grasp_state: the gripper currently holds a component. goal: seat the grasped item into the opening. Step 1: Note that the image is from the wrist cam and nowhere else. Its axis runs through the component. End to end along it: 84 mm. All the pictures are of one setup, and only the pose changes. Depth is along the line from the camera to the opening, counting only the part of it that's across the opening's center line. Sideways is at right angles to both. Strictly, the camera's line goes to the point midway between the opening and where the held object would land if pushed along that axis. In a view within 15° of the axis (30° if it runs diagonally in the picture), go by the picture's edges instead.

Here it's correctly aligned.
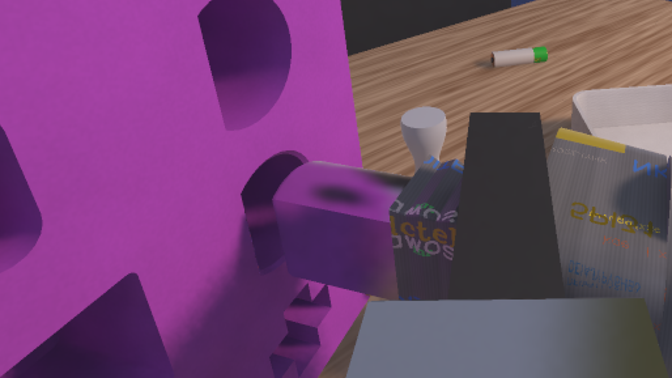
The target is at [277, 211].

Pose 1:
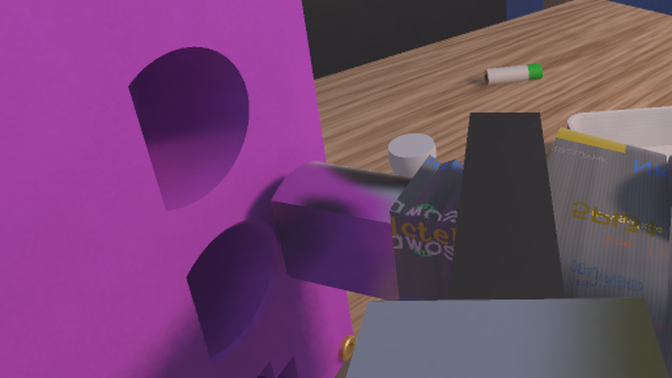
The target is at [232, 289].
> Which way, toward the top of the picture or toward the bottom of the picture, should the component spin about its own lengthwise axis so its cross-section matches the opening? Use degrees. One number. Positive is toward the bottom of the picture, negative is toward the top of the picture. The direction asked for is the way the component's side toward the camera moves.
-1
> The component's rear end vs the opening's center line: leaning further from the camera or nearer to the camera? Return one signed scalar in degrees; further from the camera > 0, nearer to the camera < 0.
0
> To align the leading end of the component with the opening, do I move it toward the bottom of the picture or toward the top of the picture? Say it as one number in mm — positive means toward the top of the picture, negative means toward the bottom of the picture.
-15.3

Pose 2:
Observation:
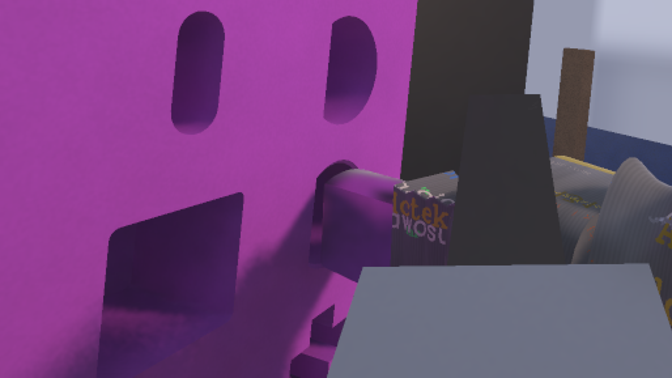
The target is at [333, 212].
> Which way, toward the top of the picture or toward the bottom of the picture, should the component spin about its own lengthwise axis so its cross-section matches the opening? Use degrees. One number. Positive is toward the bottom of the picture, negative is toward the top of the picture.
-1
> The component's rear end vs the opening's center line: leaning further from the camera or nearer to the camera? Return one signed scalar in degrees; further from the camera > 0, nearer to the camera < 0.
-19
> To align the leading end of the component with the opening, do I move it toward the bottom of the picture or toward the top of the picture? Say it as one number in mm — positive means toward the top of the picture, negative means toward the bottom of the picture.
0.3

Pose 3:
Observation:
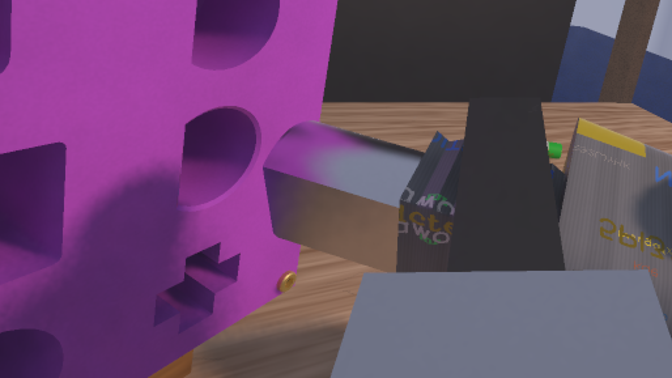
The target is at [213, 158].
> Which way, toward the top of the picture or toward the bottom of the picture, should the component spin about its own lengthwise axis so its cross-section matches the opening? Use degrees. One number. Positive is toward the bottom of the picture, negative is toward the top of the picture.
-21
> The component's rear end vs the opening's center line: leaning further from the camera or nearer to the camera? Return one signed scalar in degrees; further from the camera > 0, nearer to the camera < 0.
13
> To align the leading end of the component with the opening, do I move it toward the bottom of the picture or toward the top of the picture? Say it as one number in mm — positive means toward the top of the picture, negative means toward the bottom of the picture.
-3.6

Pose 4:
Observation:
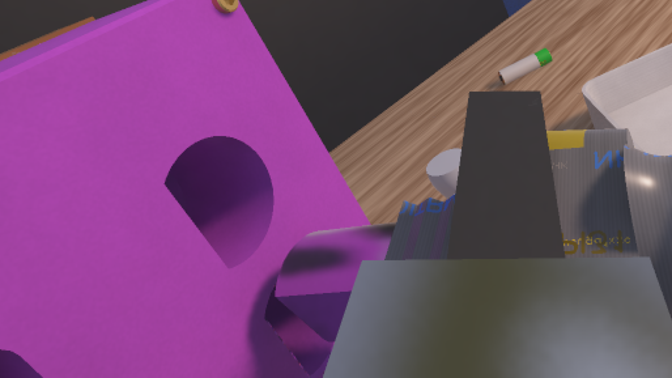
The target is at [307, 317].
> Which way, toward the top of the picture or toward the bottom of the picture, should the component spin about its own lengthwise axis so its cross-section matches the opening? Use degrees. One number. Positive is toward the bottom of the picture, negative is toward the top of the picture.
-12
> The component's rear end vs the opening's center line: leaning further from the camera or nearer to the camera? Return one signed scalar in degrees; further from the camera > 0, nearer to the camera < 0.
2
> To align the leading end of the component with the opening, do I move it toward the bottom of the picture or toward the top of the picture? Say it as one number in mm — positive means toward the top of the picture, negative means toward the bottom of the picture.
-5.7

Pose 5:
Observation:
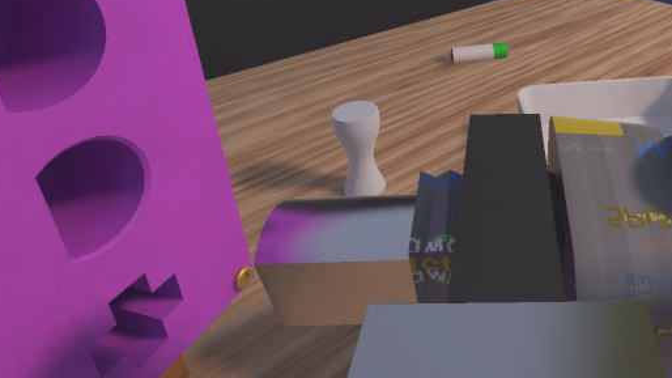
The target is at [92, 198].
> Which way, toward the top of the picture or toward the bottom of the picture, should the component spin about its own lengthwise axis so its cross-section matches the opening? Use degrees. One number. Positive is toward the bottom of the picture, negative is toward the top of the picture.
-12
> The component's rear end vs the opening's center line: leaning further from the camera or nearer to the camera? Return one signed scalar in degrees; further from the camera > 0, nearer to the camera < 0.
11
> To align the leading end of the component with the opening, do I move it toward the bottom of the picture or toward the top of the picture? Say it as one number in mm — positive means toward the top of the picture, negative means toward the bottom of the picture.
3.7

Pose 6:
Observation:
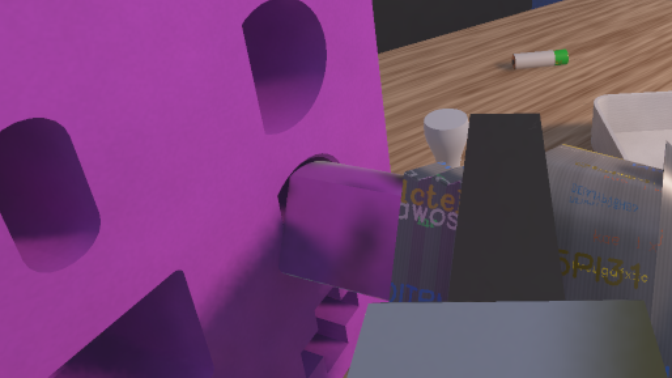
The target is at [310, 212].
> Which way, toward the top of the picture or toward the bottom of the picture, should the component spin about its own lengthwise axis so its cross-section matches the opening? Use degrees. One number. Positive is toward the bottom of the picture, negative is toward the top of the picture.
26
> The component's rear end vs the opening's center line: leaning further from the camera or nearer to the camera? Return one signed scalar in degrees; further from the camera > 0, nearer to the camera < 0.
-1
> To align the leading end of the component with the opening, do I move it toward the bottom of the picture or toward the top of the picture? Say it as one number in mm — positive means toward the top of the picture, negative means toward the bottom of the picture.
0.8
